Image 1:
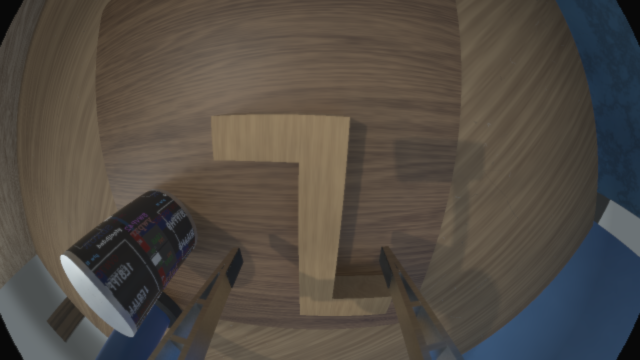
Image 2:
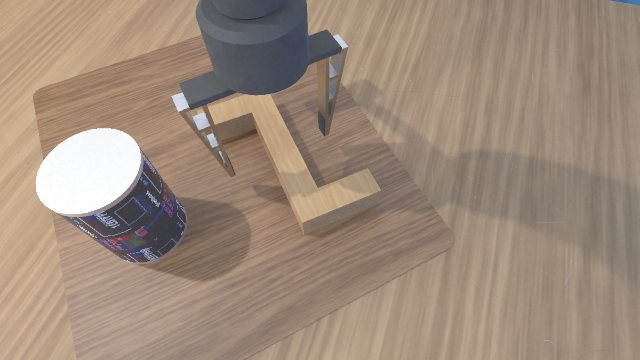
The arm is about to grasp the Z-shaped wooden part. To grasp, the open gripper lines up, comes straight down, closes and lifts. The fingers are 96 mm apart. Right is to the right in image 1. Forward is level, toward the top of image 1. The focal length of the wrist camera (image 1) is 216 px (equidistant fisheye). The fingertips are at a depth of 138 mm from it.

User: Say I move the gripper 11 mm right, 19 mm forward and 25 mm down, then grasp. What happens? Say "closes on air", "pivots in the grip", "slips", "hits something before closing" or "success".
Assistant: success

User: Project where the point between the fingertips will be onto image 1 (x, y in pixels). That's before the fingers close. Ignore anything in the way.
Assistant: (325, 215)

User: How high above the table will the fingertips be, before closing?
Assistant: 10 mm

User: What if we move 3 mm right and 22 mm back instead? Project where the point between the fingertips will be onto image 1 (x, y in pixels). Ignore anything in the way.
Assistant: (315, 279)
